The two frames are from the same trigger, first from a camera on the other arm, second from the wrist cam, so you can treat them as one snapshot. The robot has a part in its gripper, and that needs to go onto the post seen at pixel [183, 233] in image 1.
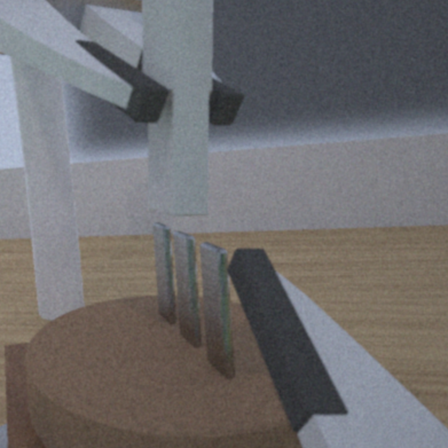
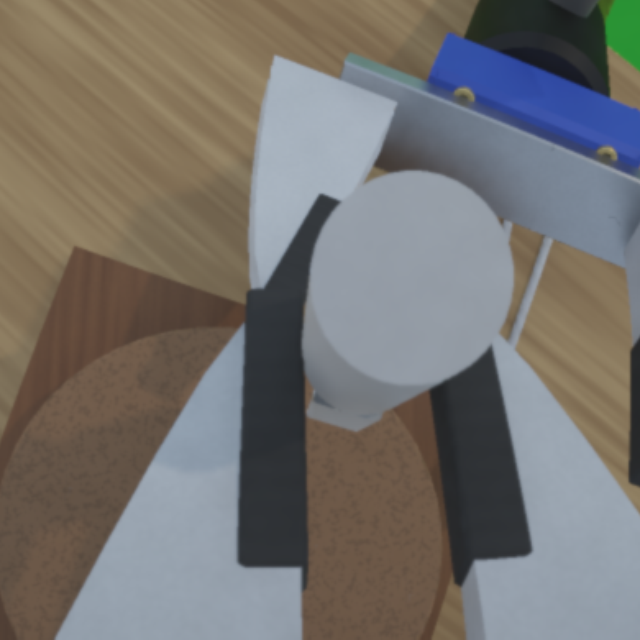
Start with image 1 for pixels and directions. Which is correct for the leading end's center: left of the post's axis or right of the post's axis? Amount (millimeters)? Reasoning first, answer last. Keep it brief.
Leading end at [175, 211], post at [183, 233]
Gap along the axis ≈ 11.7 mm
Pushed straight on, it lands at [179, 265]
Its miss has a component of 6.0 px left
Scale that way ≈ 4.13 px/mm
Offset = 6.0 / 4.13 = 1.5 mm
Final answer: left, 1.5 mm
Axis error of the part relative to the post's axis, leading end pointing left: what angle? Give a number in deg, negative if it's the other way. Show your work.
Leading end at [175, 211]
30 mm back along its center line: [176, 69]
If it were straight, that would be at [166, 69]
The difference has a component of 10.3 px right
At about 4.99 px/mm, that's 10.3 / 4.99 = 2.1 mm
Its back end leans asin(2.1 / 30) = 4° that way, so its leading end points left
Final answer: 4
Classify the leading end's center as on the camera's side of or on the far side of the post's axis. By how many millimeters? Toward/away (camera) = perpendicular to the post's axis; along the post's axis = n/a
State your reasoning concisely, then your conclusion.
Leading end at [175, 211], post at [183, 233]
Gap along the axis ≈ 11.7 mm
Pushed straight on, it lands at [179, 265]
Its miss has a component of 31.4 px towards the camera
Scale that way ≈ 0.91 px/mm
Offset = 31.4 / 0.91 = 34.5 mm
Final answer: camera's side, 34.5 mm
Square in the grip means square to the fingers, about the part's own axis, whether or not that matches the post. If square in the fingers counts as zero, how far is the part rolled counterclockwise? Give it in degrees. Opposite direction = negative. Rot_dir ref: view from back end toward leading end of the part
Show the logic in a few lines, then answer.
Across its leading end, its midline runs from [159, 212] to [192, 211]
Square in the fingers, that would run from [161, 212] to [189, 210]
So it's rolled about 18° clockwise
Final answer: -18
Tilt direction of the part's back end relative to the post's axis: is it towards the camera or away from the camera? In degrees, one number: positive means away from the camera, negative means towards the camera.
2
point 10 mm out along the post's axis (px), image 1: [181, 199]
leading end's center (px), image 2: [348, 372]
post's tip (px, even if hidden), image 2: [176, 549]
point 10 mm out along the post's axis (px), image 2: [173, 557]
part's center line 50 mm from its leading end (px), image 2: [398, 297]
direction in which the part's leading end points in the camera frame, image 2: [0.00, 0.36, 0.93]
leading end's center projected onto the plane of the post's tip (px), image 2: [335, 380]
